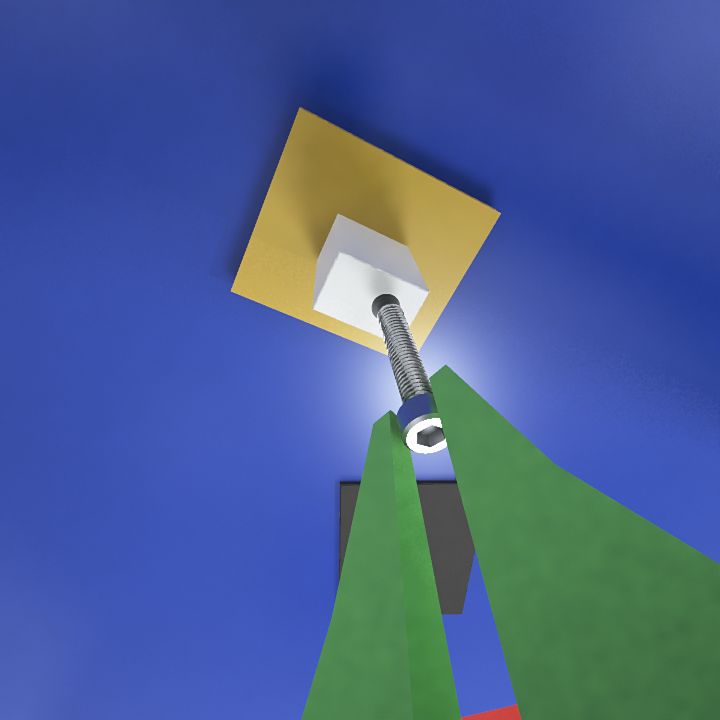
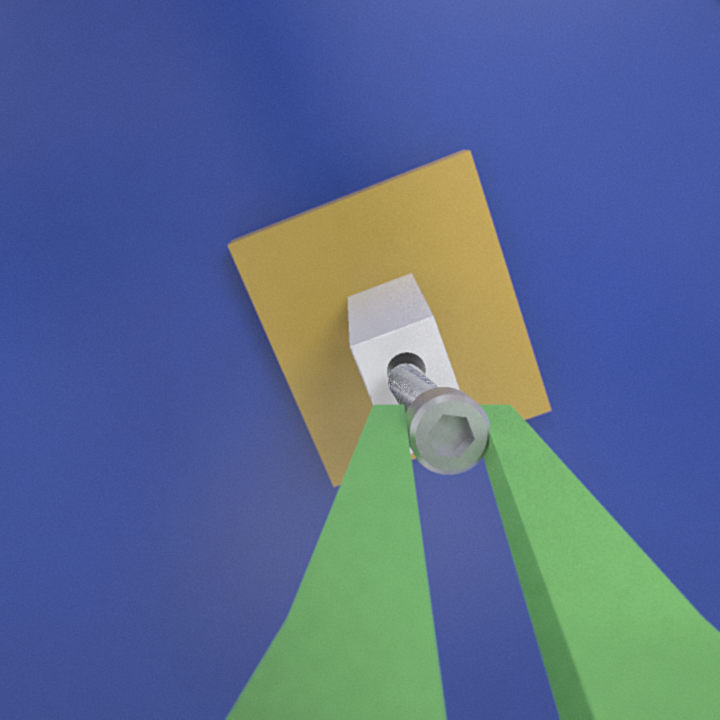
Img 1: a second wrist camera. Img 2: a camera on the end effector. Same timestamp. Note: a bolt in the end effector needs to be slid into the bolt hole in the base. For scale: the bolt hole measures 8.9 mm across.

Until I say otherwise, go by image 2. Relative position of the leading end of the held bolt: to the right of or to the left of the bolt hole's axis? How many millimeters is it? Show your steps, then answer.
Tip at (405, 380), bolt hole at (406, 370)
Gap along the axis ≈ 6.7 mm
Pushed straight in, it lands at (402, 370)
Its miss has a component of 3.4 px to the left
Scale that way ≈ 4.4 px/mm
Offset = 3.4 / 4.4 = 0.8 mm
So: left, 0.8 mm
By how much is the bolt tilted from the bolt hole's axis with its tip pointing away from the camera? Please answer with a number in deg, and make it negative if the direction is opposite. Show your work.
If it were straight, the bolt would be seen about 21° from end-on
It's seen about 13° from end-on
Its rear end leans 21 - 13 = 8° nearer to the camera, so its tip points further from the camera
So: 8
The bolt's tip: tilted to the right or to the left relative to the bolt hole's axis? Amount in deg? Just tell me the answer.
left, 5°
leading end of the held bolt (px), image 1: (390, 314)
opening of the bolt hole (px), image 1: (385, 307)
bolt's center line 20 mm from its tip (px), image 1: (403, 355)
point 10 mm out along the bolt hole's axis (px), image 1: (389, 320)
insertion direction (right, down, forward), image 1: [-0.05, -0.48, 0.88]
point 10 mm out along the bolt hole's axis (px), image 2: (410, 386)
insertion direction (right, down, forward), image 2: [-0.03, -0.31, 0.95]
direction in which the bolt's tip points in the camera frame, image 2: [-0.08, -0.14, 0.99]
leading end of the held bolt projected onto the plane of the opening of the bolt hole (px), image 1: (387, 305)
